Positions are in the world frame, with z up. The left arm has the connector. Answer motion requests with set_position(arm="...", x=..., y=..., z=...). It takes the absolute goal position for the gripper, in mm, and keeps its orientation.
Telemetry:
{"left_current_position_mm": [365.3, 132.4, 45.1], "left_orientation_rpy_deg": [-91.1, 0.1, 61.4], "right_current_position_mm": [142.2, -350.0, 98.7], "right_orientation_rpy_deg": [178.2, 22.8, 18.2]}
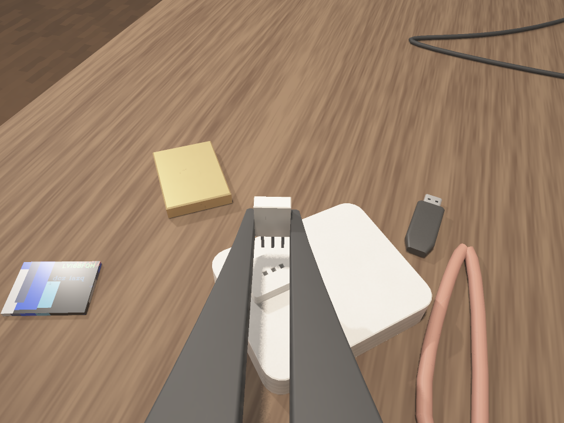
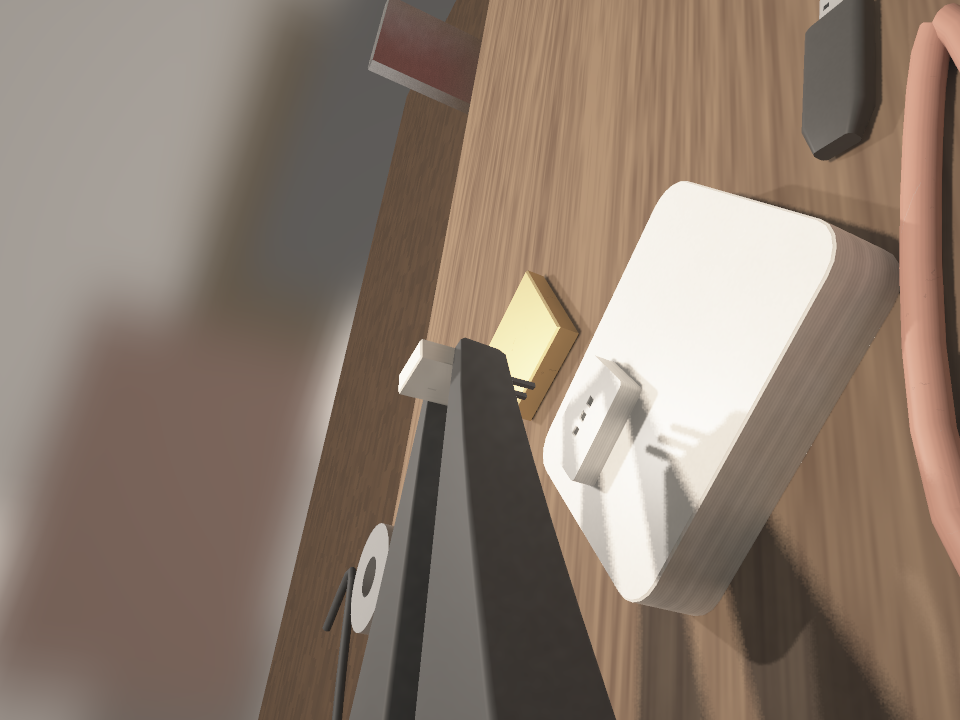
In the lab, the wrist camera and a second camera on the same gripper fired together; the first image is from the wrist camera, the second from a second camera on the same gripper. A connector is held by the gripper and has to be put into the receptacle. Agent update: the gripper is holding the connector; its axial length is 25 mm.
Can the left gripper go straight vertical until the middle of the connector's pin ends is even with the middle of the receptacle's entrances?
set_position(arm="left", x=365.3, y=132.4, z=32.0)
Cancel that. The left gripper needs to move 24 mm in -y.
set_position(arm="left", x=365.3, y=108.4, z=45.1)
